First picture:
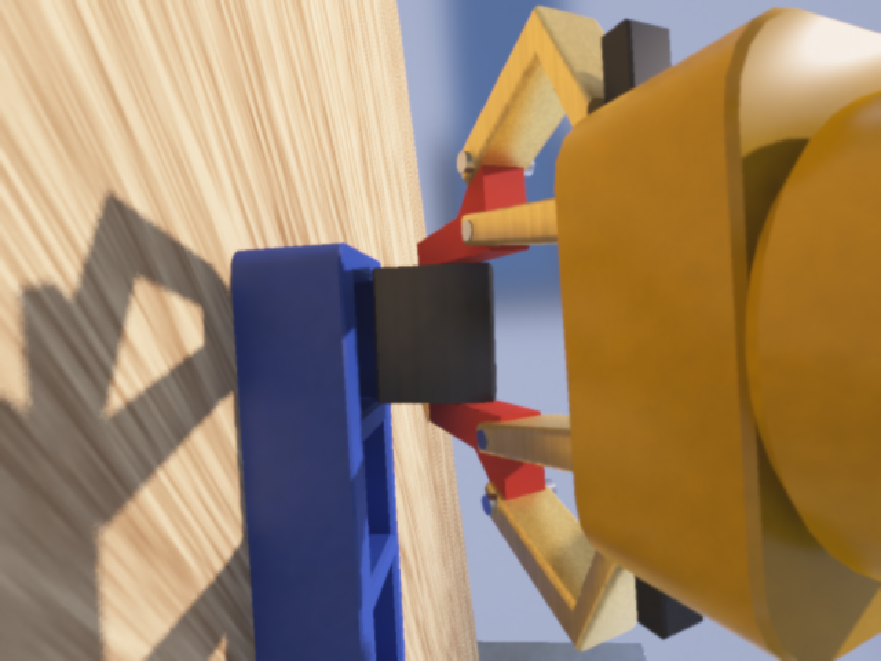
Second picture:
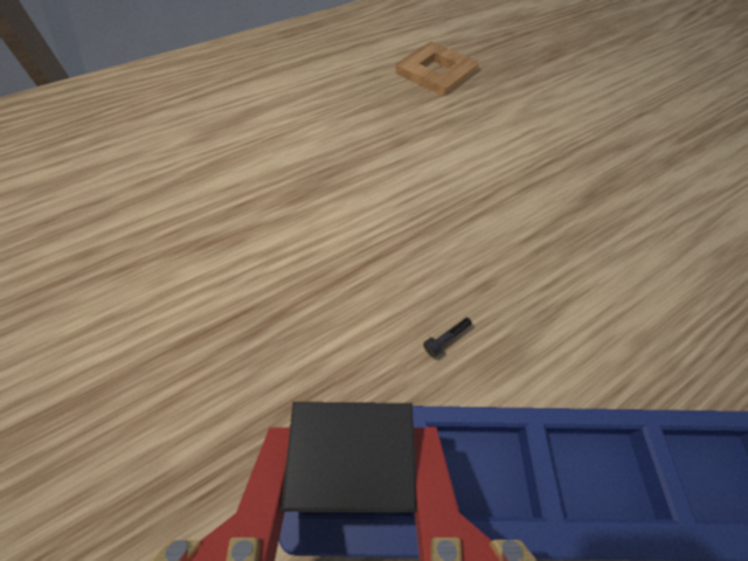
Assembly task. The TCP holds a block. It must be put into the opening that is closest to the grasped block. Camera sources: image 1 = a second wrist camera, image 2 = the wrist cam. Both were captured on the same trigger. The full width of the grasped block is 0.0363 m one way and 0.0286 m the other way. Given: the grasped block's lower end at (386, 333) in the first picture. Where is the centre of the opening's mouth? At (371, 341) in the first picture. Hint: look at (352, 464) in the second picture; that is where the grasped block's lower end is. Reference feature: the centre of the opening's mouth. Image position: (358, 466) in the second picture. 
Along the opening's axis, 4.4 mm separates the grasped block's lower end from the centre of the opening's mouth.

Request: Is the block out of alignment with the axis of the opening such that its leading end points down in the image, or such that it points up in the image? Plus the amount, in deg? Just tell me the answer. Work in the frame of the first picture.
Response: up, 1°

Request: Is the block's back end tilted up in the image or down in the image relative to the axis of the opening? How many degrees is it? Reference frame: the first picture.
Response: down, 1°

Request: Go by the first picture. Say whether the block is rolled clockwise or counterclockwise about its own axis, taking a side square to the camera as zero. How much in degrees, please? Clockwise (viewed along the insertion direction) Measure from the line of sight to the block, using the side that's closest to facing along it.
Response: counterclockwise, 2°

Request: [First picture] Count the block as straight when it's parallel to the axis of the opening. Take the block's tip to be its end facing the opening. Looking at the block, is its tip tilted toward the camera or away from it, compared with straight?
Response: away

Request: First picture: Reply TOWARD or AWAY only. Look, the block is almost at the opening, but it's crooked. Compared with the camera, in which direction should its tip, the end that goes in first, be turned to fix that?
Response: TOWARD
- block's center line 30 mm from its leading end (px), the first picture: (488, 330)
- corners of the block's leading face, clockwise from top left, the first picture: (371, 271), (394, 277), (397, 384), (376, 400)
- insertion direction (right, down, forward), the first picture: [-0.99, 0.05, 0.10]
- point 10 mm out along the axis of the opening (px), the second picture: (357, 462)
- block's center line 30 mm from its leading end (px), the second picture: (351, 453)
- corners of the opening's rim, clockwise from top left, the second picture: (310, 423), (408, 424), (411, 515), (301, 514)
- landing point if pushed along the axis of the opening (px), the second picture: (352, 466)
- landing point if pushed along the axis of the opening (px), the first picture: (371, 334)
